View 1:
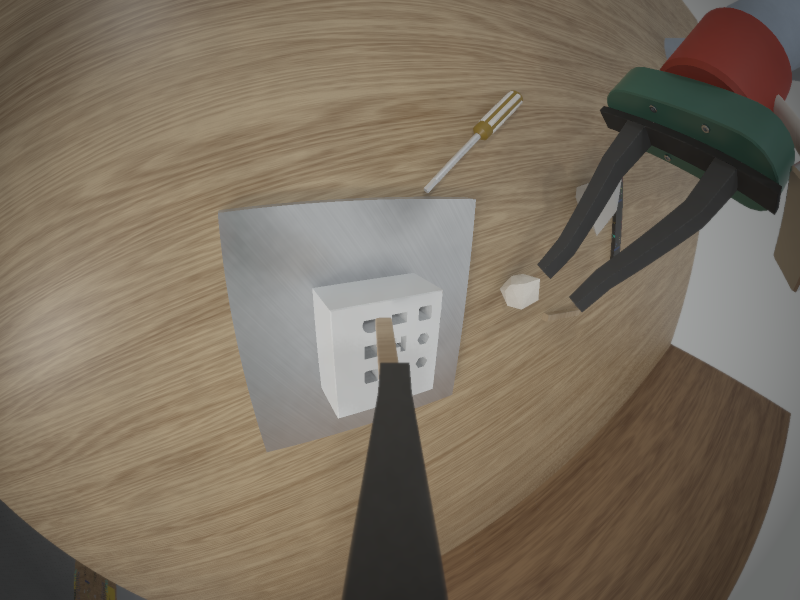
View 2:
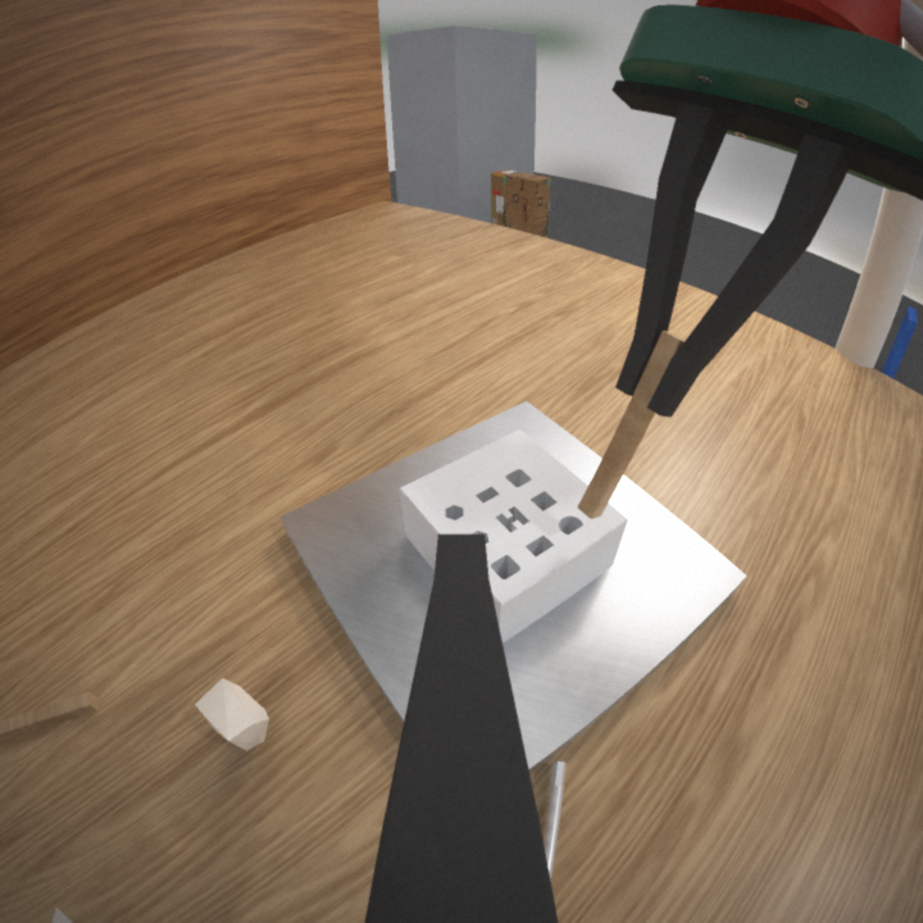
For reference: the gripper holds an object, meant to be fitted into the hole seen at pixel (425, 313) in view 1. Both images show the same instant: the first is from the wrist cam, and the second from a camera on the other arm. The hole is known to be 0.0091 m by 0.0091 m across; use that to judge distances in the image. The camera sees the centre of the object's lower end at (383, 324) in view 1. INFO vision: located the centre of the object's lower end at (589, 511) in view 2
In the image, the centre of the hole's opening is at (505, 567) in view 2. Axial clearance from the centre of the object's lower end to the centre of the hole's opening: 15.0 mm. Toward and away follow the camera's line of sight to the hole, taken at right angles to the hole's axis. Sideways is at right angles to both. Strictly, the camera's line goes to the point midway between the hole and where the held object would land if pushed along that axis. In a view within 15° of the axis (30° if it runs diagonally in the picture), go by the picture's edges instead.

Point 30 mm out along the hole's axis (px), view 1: (456, 335)
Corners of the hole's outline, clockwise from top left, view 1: (419, 307), (432, 304), (431, 318), (418, 321)
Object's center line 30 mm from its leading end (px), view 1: (387, 358)
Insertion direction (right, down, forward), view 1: [-0.47, -0.36, 0.81]
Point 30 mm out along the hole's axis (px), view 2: (509, 515)
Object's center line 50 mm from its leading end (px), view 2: (648, 396)
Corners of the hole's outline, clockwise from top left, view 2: (488, 565), (507, 553), (522, 569), (503, 581)
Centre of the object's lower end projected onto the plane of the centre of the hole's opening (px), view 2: (583, 536)
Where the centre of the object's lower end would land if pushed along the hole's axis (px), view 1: (370, 312)

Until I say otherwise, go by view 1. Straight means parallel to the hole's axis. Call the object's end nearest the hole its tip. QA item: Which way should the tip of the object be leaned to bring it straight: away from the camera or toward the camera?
The tip should be leaned 18° toward the camera.

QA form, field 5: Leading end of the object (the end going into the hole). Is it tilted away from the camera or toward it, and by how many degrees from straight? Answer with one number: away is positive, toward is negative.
18°

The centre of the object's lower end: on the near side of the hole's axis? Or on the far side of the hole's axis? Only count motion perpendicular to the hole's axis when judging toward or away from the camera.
Near side

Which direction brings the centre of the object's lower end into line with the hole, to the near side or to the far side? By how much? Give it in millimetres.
Far side, 29.8 mm

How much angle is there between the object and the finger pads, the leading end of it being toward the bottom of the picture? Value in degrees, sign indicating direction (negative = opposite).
1

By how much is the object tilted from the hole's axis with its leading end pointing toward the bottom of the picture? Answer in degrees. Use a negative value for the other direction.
-16
